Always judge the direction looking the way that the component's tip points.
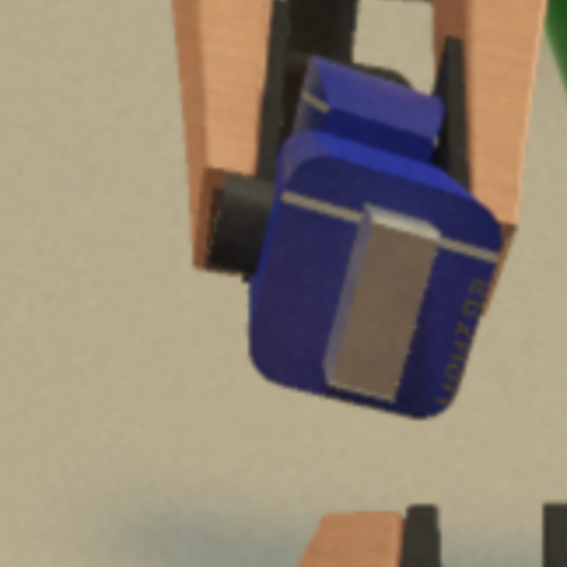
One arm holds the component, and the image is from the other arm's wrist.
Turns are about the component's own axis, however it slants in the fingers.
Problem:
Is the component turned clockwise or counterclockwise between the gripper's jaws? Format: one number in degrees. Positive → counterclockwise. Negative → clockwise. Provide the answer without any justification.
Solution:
6
